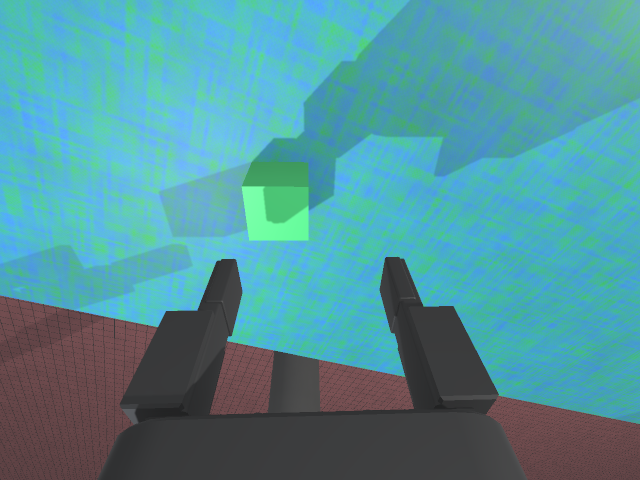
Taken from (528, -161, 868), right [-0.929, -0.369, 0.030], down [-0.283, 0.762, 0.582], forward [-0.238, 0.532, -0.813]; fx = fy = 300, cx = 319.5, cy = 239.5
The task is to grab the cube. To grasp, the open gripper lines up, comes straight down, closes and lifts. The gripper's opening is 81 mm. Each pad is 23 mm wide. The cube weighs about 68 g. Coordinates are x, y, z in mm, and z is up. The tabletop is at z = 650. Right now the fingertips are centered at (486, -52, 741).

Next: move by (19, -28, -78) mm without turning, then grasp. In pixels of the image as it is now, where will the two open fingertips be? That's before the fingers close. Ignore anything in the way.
(242, 167) and (355, 167)

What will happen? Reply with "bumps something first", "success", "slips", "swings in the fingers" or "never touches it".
success
